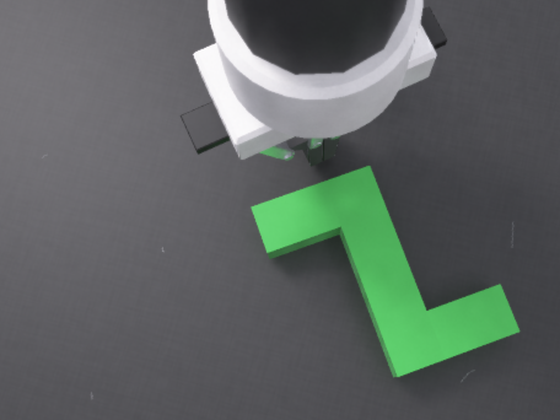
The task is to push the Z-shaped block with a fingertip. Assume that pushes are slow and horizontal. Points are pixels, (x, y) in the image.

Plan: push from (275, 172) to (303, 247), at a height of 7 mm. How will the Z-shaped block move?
It slides, and turns counterclockwise by about 15° (seen from above).
